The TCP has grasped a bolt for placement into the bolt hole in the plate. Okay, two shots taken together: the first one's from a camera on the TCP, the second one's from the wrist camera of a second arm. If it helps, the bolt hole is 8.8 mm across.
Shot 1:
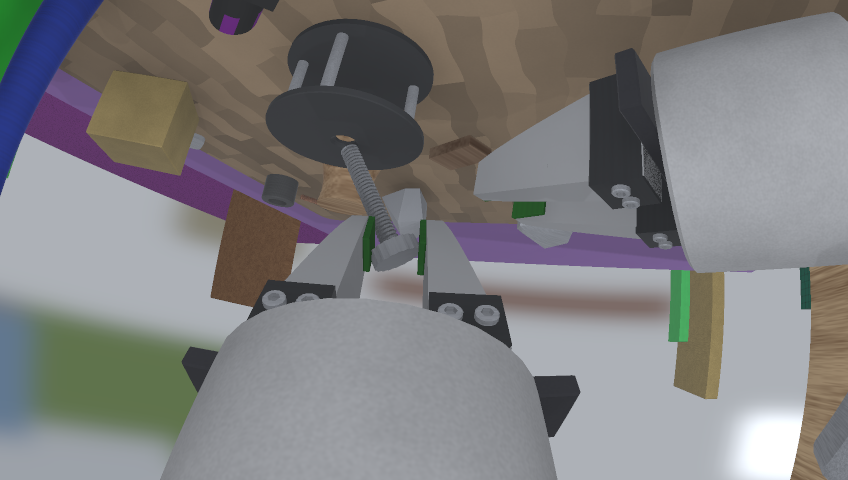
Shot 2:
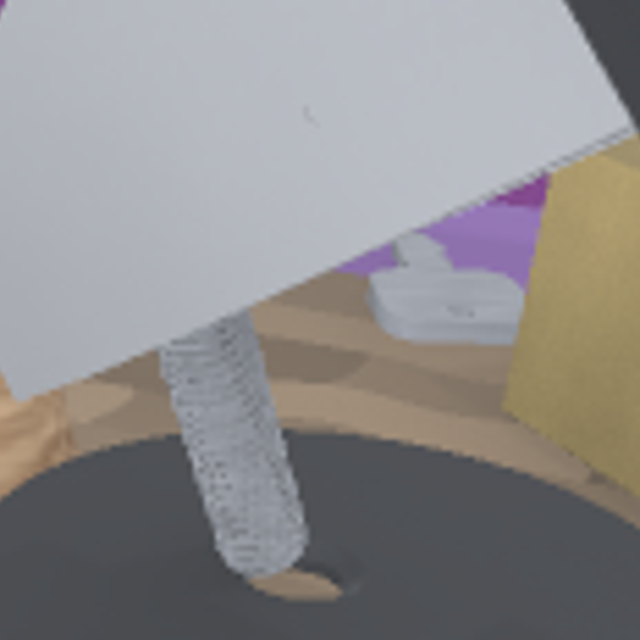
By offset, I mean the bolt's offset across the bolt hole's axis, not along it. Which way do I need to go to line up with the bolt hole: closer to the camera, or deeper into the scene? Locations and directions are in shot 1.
Closer to the camera.

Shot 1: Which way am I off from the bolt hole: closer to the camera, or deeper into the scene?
Deeper into the scene.

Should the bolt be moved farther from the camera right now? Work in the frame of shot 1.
No

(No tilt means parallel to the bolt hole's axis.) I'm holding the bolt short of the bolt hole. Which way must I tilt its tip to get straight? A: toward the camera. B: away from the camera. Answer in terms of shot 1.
A

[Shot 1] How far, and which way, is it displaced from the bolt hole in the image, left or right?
3 mm right

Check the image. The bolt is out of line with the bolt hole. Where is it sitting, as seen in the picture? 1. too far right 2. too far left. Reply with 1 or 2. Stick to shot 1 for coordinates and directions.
1

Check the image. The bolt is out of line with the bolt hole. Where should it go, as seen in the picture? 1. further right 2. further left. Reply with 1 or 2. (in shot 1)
2

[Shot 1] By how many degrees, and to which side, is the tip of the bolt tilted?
29° to the left

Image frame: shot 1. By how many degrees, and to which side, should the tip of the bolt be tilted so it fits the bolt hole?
29° to the right

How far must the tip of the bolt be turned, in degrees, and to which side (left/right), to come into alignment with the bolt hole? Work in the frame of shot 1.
29 degrees, right
